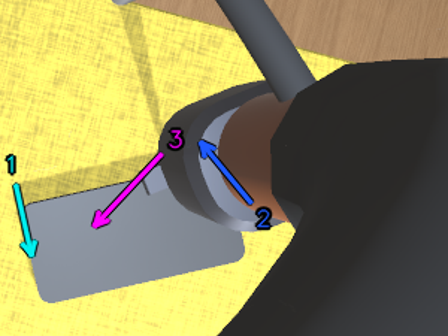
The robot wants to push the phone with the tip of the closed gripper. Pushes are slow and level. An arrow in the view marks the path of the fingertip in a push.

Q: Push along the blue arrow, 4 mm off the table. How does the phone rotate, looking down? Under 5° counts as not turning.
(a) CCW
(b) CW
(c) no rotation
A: a
